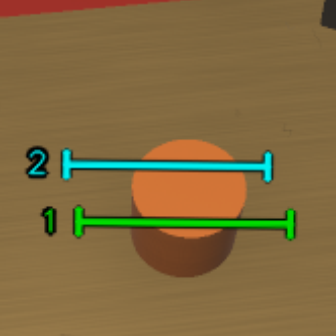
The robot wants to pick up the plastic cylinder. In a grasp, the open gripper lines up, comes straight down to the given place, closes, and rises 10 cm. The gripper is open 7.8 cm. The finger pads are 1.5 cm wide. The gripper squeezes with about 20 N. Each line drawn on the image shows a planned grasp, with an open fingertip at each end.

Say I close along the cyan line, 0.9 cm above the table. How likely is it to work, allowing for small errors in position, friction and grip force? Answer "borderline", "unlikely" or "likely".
unlikely
